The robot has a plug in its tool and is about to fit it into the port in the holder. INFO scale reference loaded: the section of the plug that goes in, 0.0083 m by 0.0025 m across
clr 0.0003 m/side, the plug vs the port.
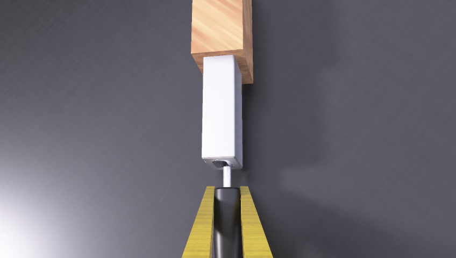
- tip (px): x=227, y=168
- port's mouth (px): x=223, y=164
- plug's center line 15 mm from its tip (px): x=227, y=217
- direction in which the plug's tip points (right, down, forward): [0.00, -0.95, 0.30]
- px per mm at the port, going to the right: 3.3
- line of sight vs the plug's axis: 77.5°
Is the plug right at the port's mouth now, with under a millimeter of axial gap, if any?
yes
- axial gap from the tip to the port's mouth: 0.1 mm
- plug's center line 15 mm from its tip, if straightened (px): x=227, y=217
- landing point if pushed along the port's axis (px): x=227, y=168
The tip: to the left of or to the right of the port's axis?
right
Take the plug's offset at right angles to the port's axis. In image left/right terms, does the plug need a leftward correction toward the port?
Yes
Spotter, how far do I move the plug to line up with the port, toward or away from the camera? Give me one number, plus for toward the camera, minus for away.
+5.4 mm
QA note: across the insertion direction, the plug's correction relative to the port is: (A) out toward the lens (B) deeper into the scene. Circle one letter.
A
